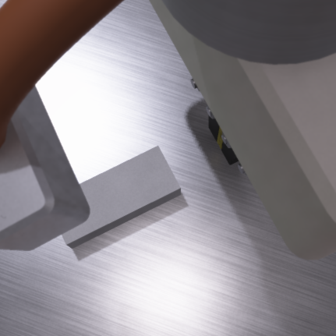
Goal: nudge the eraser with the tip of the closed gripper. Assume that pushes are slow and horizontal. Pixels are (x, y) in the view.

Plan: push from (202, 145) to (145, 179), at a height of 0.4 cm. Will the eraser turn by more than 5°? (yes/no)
no
